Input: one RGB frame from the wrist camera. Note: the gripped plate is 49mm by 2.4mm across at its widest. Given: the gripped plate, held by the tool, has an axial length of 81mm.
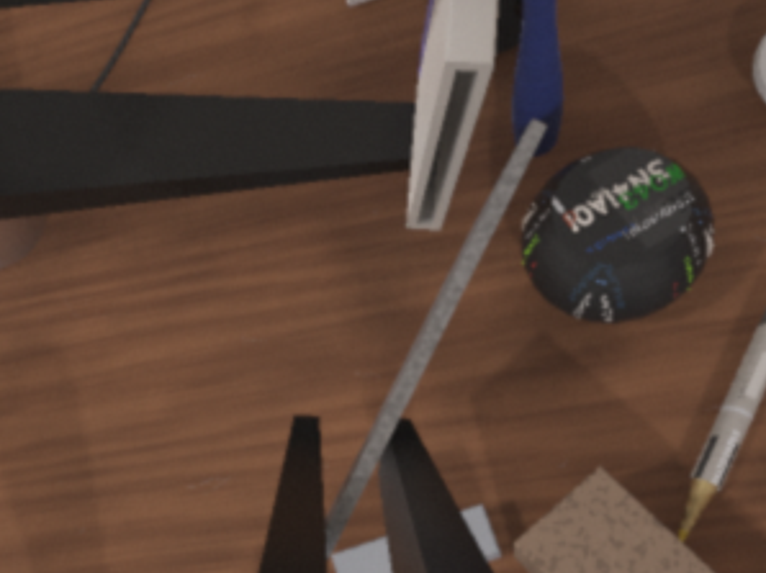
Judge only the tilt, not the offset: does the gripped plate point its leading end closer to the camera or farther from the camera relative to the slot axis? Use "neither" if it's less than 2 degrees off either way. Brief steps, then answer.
If it were straight, the gripped plate would be seen about 61° from end-on
It's seen about 66° from end-on
Its tail end leans 66 - 61 = 5° farther from the camera, so its leading end points closer to the camera
So: Closer
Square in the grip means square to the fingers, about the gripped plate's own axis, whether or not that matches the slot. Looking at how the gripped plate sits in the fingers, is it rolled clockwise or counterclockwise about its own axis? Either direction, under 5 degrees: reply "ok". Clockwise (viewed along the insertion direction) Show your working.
Across its leading end, its midline runs from (497, 182) to (509, 187)
Square in the fingers, that would run from (497, 182) to (509, 188)
So it's rolled about 2° counterclockwise
So: ok
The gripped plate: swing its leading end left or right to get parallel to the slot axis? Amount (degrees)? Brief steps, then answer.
Leading end at (503, 185)
50 mm back along its center line: (376, 435)
If it were straight, that would be at (485, 459)
The difference has a component of 111.0 px left
At about 5.86 px/mm, that's 111.0 / 5.86 = 18.9 mm
Its tail end leans asin(18.9 / 50) = 22° that way, so its leading end points right
So: Left, 22 degrees
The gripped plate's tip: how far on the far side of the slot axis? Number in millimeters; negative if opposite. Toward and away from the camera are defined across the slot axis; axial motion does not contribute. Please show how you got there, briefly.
Leading end at (503, 185), slot at (442, 160)
Gap along the axis ≈ 5.4 mm
Pushed straight in, it lands at (505, 157)
Its miss has a component of 2.5 px closer to the camera
Scale that way ≈ 3.07 px/mm
Offset = 2.5 / 3.07 = 0.8 mm
So: -0.8
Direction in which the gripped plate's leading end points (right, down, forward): [0.45, -0.89, 0.00]
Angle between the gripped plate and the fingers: 65 degrees
